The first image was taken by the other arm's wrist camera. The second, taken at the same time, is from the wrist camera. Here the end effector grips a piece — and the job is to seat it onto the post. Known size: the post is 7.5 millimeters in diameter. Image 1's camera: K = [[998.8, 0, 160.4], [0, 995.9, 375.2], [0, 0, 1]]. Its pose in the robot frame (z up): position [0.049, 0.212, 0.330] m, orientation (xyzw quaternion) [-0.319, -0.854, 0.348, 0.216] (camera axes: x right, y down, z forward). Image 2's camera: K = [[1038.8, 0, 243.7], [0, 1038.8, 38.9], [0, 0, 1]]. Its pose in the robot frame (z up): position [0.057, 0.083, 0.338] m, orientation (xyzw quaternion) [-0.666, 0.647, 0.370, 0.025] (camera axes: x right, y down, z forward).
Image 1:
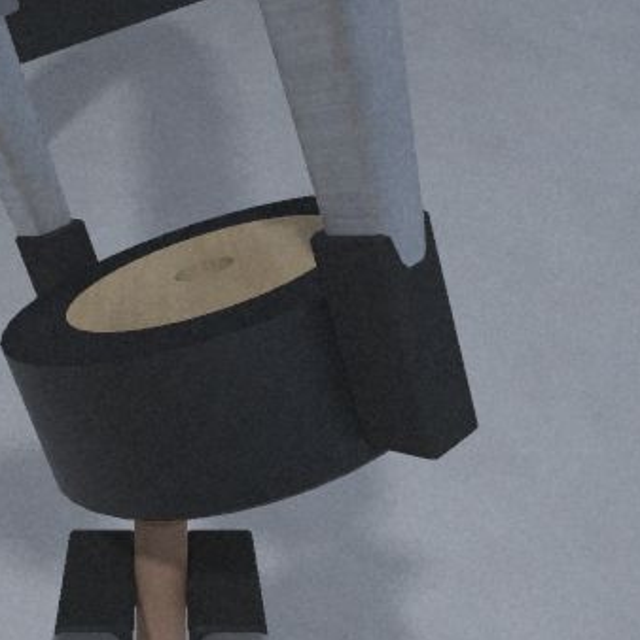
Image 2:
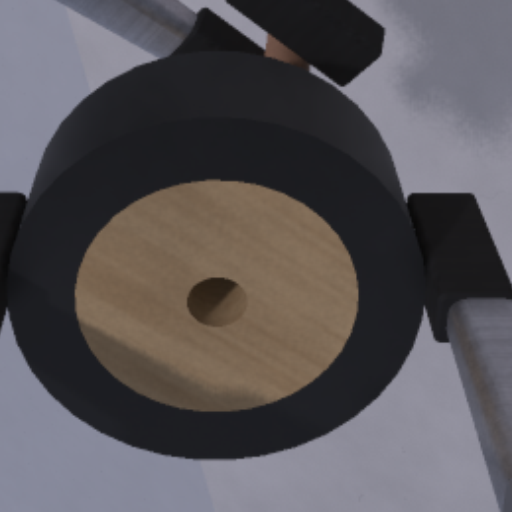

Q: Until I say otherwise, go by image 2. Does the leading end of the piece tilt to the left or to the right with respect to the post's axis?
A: left
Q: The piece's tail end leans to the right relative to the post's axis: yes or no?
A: yes
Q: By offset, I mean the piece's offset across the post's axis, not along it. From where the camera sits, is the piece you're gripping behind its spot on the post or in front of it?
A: Behind
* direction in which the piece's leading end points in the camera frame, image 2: [-0.02, -0.40, 0.92]
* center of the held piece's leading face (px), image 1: (249, 409)
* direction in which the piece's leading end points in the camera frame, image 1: [0.31, 0.89, 0.34]
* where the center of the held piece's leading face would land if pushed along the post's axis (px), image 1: (246, 523)
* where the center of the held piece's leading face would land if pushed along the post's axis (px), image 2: (228, 135)
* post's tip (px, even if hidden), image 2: (283, 102)
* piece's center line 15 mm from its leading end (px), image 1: (216, 307)
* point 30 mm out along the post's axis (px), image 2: (269, 260)
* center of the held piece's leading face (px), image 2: (217, 216)
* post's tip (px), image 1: (160, 517)
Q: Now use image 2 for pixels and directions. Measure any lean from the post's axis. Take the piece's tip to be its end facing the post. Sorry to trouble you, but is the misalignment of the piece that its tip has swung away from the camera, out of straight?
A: Yes
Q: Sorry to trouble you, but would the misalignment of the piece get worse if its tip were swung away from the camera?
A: Yes
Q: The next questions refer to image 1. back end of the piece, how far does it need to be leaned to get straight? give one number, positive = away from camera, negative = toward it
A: +6°
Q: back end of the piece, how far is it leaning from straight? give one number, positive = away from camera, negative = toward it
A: -6°
